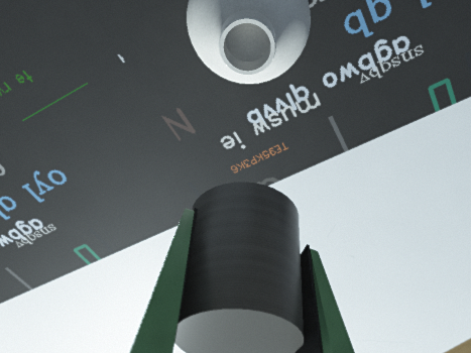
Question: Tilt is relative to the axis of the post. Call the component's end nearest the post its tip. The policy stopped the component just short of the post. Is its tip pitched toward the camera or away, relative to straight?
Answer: Its tip is pitched toward the camera.

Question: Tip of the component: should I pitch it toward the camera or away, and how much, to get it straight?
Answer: Away, 13°

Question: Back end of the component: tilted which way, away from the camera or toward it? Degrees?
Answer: Away from the camera, 13°

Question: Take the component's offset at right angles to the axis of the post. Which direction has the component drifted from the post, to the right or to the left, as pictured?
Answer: It has drifted to the right.

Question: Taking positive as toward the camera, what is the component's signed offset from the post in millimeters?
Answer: -12 mm

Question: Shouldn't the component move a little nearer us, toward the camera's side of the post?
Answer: Yes

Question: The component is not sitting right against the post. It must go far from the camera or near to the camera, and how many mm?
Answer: Near to the camera, by 12 mm.
